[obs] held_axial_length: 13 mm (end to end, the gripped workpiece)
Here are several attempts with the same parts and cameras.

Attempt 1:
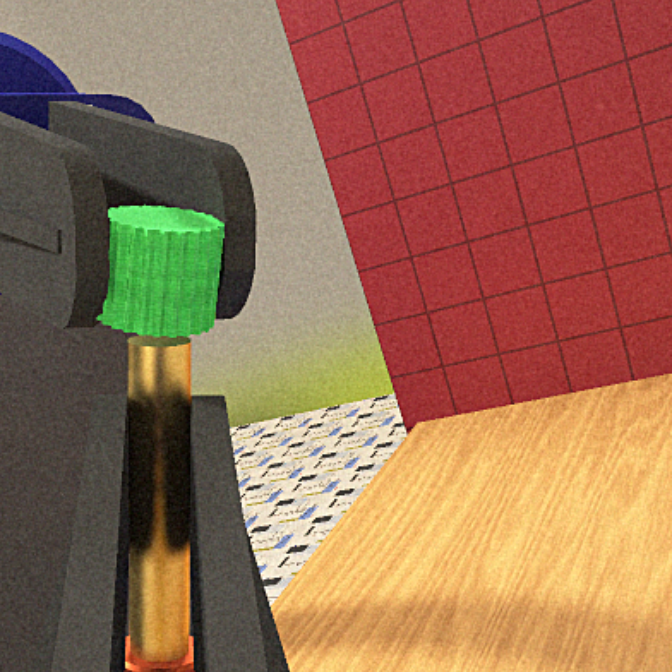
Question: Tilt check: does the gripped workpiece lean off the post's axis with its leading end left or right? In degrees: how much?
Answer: Left, 5°
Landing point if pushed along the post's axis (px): (154, 338)

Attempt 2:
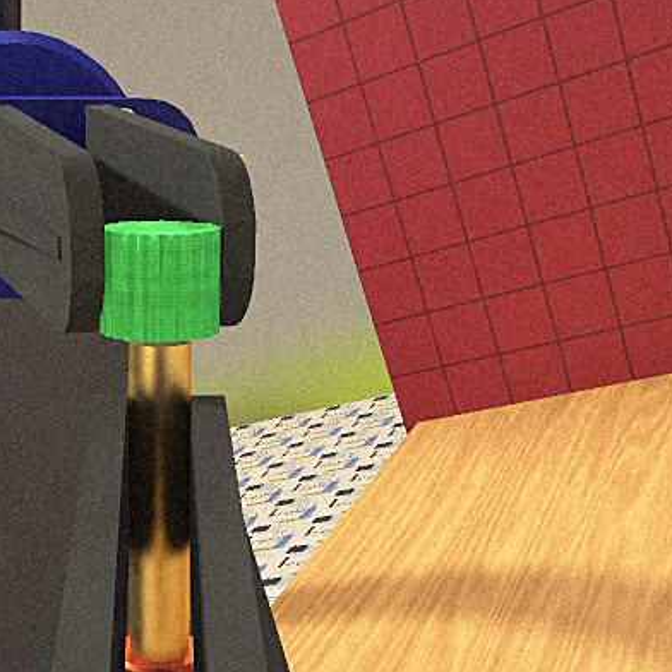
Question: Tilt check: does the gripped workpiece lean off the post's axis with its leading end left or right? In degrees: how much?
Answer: 0°
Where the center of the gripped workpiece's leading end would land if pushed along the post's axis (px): (159, 340)
